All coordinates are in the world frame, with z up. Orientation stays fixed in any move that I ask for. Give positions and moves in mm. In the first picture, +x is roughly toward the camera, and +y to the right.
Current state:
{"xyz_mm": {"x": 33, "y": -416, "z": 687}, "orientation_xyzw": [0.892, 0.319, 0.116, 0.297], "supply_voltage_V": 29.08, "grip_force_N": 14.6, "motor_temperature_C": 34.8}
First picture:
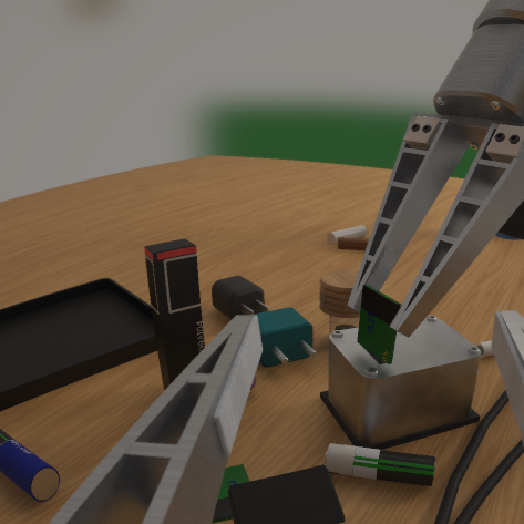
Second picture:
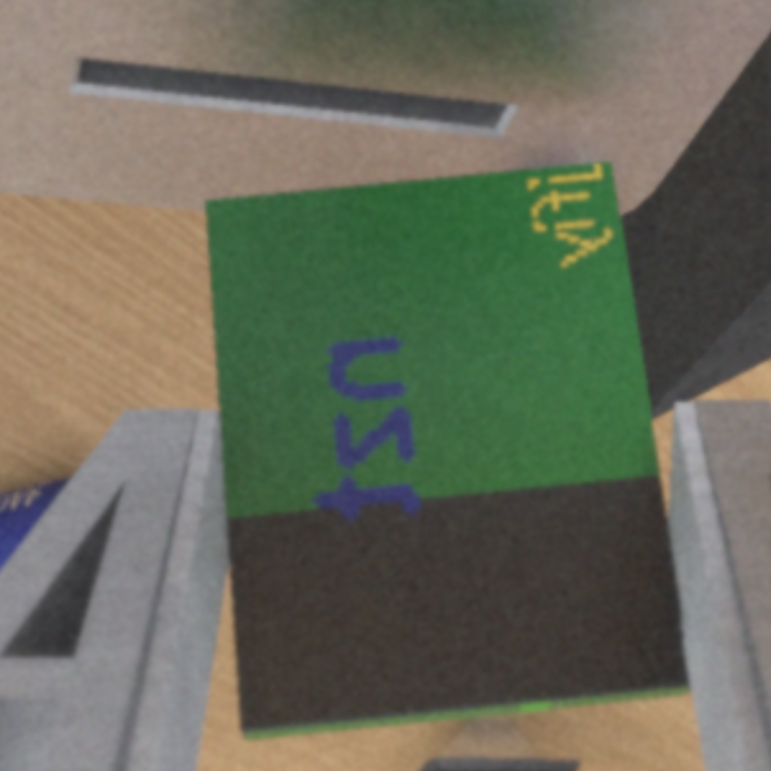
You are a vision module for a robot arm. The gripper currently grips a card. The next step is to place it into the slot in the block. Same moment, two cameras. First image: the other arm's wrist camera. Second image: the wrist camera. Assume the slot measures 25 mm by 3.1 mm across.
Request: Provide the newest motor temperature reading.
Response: 34.8 C
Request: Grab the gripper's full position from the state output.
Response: {"x": 33, "y": -416, "z": 687}
